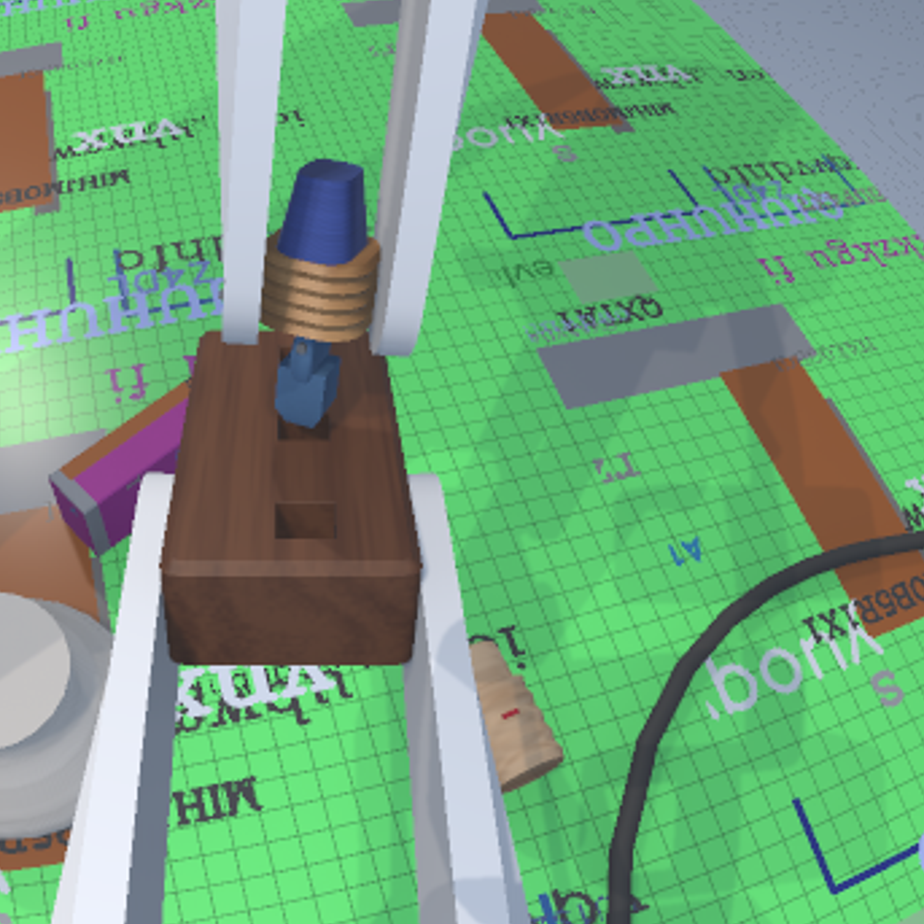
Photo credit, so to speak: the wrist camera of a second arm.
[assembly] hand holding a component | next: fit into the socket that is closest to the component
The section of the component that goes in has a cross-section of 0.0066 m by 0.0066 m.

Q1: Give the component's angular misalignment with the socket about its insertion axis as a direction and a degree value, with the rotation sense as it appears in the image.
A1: clockwise 21 deg

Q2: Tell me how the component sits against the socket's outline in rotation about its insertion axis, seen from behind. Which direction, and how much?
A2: Clockwise, 21 degrees

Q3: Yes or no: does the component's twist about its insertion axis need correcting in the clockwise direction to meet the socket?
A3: No

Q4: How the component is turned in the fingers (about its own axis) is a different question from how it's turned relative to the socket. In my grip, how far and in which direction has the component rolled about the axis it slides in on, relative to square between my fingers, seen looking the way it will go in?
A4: 21° clockwise

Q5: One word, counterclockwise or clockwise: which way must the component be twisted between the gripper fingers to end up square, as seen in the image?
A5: counterclockwise

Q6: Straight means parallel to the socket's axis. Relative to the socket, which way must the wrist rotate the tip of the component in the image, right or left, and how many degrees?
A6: Right, 5 degrees
